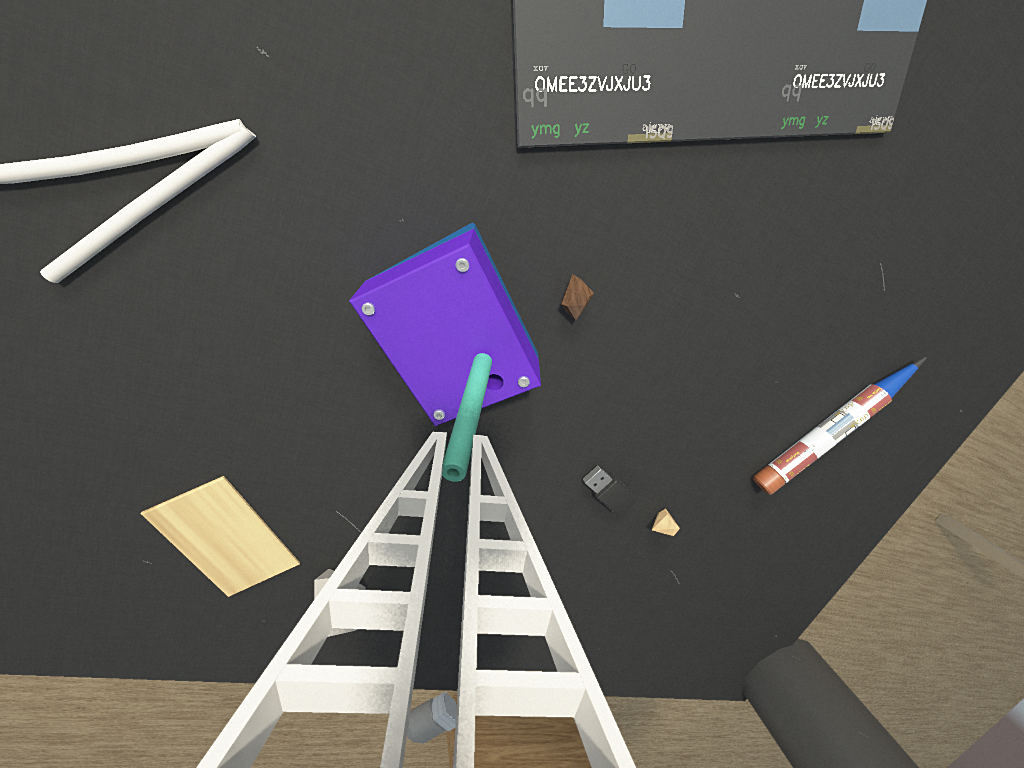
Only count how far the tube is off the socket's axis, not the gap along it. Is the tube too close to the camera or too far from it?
Too close
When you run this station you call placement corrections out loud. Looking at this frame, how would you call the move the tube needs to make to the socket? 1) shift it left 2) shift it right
2
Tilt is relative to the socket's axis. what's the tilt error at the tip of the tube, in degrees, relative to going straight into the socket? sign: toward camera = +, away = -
+3°
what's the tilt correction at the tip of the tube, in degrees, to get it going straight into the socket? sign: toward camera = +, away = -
-3°
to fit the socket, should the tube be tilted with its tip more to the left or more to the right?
left
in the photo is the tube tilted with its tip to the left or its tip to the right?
right
